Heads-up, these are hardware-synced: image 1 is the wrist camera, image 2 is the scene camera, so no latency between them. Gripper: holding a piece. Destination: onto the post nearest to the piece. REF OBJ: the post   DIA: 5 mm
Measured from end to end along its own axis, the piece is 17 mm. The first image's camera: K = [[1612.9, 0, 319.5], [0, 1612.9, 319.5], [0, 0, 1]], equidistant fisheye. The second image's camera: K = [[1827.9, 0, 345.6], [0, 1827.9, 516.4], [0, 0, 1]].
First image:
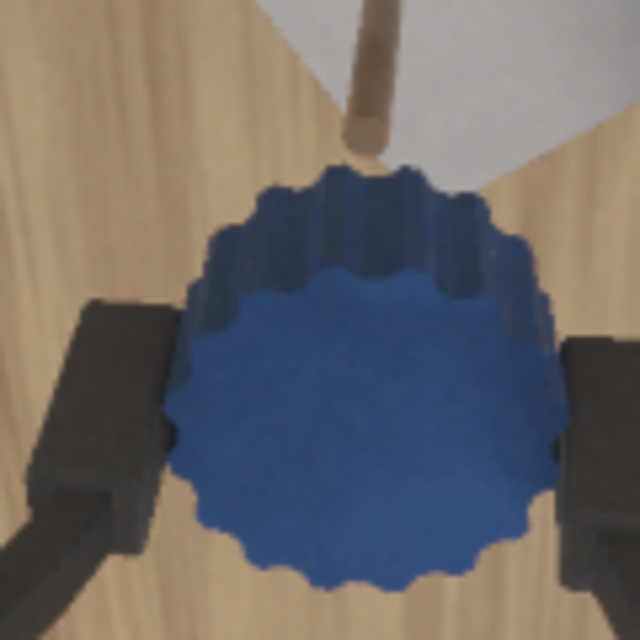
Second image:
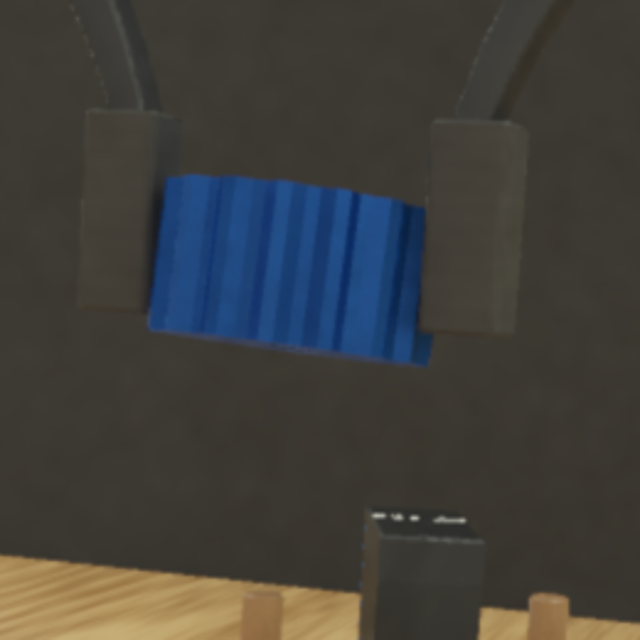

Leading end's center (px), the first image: [367, 327]
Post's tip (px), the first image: [365, 139]
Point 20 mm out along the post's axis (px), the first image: [352, 244]
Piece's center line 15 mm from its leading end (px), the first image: [365, 425]
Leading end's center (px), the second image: [287, 348]
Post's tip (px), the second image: [263, 593]
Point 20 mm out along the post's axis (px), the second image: [273, 428]
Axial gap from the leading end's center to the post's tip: 0.030 m
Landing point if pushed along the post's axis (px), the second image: [272, 597]
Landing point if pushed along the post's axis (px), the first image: [385, 160]
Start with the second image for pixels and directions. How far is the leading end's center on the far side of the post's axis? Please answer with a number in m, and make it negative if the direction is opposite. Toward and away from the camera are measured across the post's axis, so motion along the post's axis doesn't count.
-0.003
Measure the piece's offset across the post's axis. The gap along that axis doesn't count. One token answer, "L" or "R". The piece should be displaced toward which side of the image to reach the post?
L
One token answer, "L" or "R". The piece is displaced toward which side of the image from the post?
R
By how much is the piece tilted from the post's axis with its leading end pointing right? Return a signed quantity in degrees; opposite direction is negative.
-4
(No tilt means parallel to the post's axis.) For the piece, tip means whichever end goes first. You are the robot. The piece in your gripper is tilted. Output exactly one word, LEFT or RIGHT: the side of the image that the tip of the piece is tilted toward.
LEFT
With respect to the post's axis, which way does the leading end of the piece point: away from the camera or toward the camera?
Toward
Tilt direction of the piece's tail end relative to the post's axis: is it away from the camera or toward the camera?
Away
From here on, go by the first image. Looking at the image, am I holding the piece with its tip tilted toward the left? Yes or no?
Yes
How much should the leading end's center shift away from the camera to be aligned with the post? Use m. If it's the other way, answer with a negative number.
-0.002
